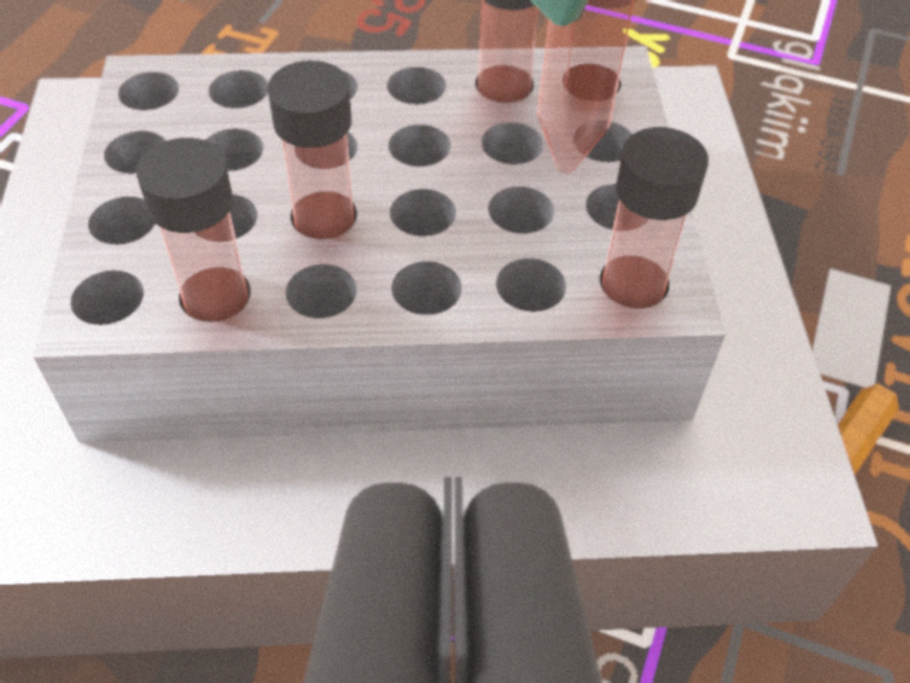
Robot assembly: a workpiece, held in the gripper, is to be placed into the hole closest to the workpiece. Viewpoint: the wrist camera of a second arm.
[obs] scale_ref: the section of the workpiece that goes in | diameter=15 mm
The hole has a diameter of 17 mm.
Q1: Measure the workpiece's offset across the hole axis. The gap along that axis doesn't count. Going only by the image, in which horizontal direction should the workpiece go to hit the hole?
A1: Leftward
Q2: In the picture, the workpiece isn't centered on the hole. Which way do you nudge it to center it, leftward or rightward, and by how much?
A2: Leftward, 4.3 mm
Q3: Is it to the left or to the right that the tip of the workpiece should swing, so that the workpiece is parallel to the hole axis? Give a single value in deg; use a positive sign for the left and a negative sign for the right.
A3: -1
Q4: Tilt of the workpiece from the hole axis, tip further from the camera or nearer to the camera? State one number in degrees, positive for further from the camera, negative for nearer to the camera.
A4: -4
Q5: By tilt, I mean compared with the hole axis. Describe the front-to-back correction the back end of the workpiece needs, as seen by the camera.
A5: Leaning toward the camera
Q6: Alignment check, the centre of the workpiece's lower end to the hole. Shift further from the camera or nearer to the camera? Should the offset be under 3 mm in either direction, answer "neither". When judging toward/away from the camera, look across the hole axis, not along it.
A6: nearer
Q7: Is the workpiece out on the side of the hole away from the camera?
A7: Yes
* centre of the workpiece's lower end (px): [565, 168]
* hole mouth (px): [531, 284]
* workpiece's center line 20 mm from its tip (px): [578, 89]
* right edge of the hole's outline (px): [566, 289]
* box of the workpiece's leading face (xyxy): [557, 162, 574, 173]
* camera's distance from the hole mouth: 24.2 cm
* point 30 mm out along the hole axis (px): [542, 194]
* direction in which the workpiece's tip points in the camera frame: [-0.04, 0.65, 0.76]
